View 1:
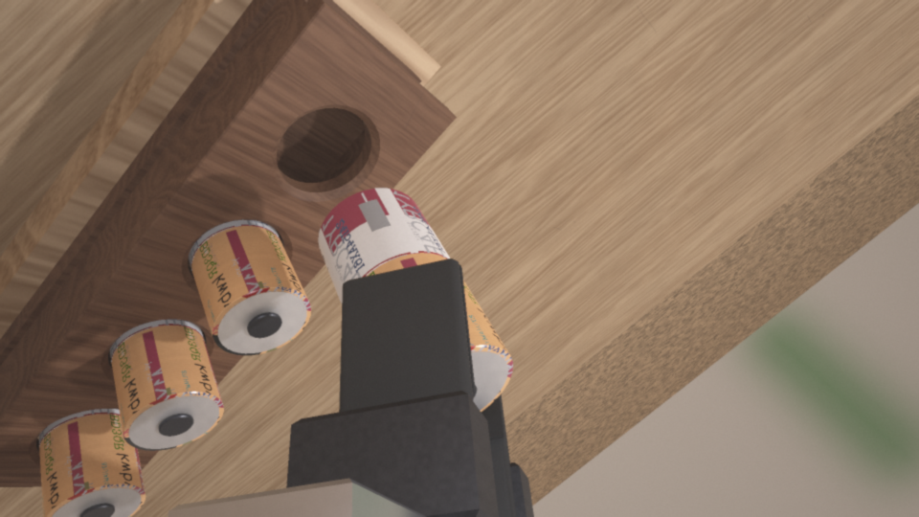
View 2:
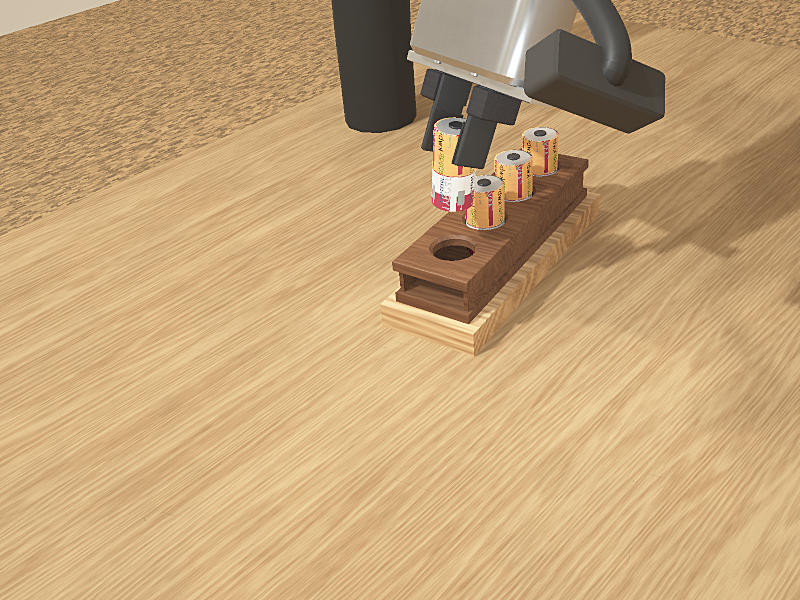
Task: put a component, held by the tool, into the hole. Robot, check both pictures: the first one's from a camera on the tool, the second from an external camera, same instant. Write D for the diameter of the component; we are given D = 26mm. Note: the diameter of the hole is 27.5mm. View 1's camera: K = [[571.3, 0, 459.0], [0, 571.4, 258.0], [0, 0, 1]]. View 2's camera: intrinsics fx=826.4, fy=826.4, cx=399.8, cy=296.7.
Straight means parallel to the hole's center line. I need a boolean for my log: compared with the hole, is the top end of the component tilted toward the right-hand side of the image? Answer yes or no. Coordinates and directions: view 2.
yes

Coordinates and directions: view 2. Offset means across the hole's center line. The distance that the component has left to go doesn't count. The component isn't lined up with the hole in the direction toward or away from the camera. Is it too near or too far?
Too far

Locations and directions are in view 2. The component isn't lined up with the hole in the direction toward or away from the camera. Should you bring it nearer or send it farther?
Nearer

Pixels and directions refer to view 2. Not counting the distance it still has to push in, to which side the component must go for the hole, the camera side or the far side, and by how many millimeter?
To the camera side, 0.6 mm.

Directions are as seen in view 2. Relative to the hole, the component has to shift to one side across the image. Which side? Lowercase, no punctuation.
left
